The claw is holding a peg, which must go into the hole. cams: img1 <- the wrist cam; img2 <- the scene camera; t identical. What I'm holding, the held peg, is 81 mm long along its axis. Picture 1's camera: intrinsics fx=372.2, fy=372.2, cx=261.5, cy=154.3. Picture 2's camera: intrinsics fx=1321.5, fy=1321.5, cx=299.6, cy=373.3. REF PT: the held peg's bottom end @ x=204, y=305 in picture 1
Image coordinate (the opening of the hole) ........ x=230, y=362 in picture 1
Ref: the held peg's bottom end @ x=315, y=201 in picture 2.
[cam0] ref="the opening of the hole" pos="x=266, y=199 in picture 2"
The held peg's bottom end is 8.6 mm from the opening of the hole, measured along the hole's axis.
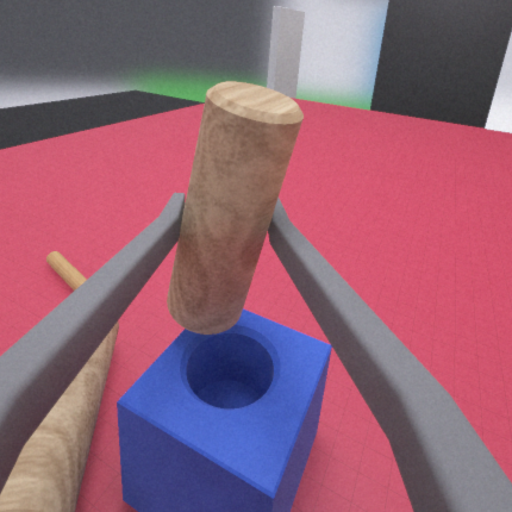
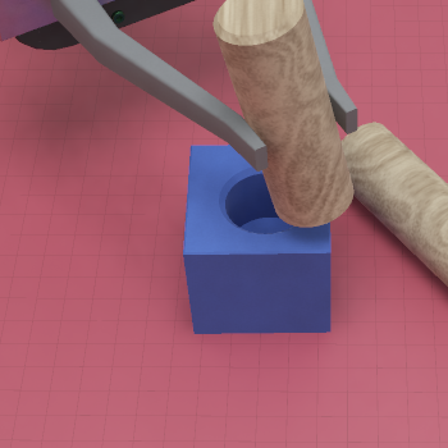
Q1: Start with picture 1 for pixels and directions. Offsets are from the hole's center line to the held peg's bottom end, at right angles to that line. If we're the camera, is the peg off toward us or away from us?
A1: away from us
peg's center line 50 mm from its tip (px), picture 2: x=280, y=88
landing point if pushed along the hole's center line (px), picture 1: x=203, y=323
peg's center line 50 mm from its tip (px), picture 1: x=233, y=189
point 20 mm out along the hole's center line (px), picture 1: x=234, y=313

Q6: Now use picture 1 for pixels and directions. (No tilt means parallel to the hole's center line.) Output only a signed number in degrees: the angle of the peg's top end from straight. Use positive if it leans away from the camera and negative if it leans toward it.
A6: -7

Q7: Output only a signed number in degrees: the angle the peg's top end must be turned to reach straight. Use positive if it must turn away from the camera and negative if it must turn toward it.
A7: 7
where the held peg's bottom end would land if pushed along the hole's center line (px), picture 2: x=315, y=218
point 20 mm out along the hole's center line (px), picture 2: x=263, y=157

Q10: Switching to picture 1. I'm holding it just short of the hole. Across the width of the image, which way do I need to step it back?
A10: To the right.

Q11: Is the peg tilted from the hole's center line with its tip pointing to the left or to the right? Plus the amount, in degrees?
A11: left, 9°

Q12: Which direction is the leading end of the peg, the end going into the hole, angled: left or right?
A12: left
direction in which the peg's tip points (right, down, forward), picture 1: [-0.24, 0.88, 0.41]

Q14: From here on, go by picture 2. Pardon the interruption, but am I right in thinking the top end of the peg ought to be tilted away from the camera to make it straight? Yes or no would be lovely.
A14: No
